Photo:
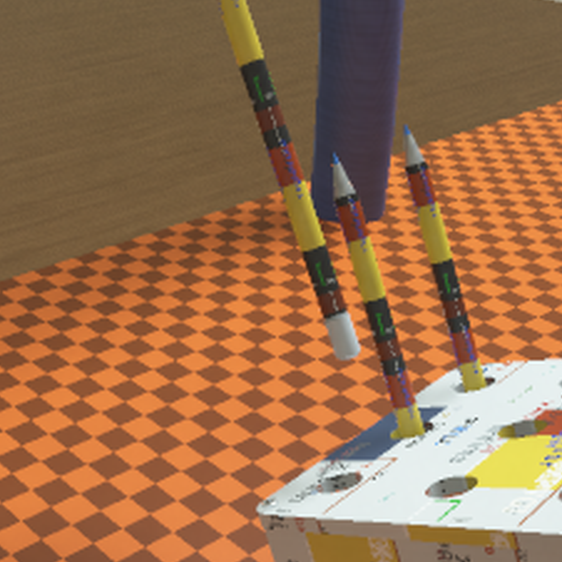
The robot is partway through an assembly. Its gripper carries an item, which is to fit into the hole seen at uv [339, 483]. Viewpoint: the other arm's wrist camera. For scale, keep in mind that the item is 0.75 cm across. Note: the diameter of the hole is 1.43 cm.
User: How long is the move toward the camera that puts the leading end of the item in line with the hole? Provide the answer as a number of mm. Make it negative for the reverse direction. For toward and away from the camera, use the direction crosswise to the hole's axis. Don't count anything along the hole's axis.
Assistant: 7.6

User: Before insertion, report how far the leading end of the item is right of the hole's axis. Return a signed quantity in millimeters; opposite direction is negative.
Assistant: 13.4

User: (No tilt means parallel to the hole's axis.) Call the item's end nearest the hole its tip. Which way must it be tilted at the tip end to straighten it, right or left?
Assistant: left

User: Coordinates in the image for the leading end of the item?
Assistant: [349, 357]

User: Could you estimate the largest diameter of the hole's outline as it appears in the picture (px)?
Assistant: 48 px

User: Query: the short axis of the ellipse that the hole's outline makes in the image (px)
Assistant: 17 px

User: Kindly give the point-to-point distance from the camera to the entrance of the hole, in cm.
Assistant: 32.9 cm

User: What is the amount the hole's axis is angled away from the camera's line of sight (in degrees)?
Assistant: 70°

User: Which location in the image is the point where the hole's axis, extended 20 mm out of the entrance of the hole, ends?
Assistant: [320, 420]

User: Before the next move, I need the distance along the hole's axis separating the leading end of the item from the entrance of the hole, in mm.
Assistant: 34.1 mm

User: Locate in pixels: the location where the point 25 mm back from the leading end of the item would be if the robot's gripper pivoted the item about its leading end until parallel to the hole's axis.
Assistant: [326, 276]

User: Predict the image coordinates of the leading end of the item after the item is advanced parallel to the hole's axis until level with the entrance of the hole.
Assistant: [380, 462]
